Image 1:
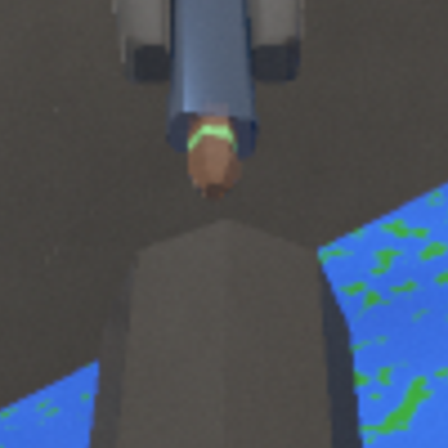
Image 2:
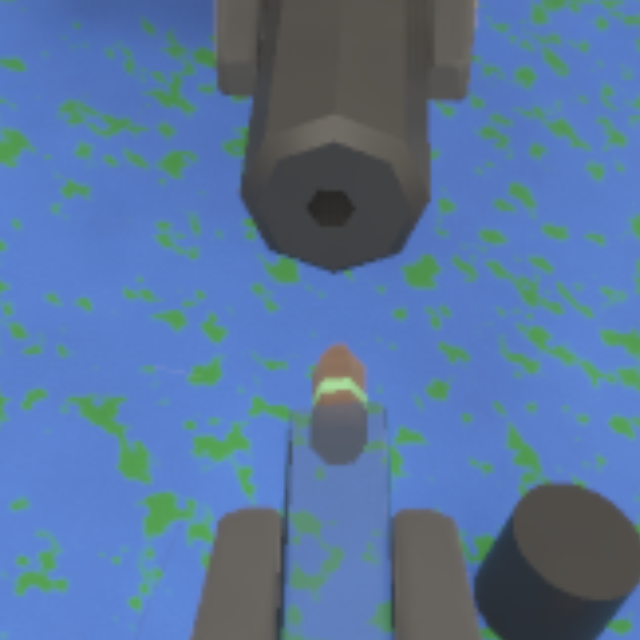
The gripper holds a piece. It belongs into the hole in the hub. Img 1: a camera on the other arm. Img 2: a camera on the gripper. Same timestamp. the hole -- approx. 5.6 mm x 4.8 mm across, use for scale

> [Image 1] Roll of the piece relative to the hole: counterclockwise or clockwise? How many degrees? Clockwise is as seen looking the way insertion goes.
8 deg counterclockwise
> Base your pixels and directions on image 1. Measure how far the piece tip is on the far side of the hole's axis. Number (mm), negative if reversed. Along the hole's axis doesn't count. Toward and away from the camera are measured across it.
0.0
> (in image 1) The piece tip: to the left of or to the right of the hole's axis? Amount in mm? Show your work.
Tip at x=214, y=191, hole at x=231, y=317
Gap along the axis ≈ 24.2 mm
Pushed straight in, it lands at x=210, y=316
Its miss has a component of 20.2 px left
Scale that way ≈ 11.33 px/mm
Offset = 20.2 / 11.33 = 1.8 mm
Answer: 1.8 mm left
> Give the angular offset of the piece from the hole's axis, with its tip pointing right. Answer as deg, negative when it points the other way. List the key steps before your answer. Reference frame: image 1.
Tip at x=214, y=191
30 mm back along its center line: x=210, y=53
If it were straight, that would be at x=217, y=73
The difference has a component of 7.3 px left
At about 8.71 px/mm, that's 7.3 / 8.71 = 0.8 mm
Its rear end leans asin(0.8 / 30) = 2° that way, so its tip points right
Answer: +2
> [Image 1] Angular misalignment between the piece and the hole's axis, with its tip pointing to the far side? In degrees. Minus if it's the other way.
+5
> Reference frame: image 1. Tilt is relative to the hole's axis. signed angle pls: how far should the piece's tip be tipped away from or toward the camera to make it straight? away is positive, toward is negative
-5°
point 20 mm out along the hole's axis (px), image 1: x=232, y=211
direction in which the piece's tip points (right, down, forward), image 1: [0.02, 0.63, -0.78]
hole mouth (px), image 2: x=330, y=208
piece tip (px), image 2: x=339, y=352
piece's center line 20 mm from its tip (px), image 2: x=337, y=488
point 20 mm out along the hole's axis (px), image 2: x=323, y=324
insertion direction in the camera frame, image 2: [0.02, -0.68, 0.74]
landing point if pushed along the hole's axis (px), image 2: x=346, y=208
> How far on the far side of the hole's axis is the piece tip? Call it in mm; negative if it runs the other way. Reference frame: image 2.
-0.1
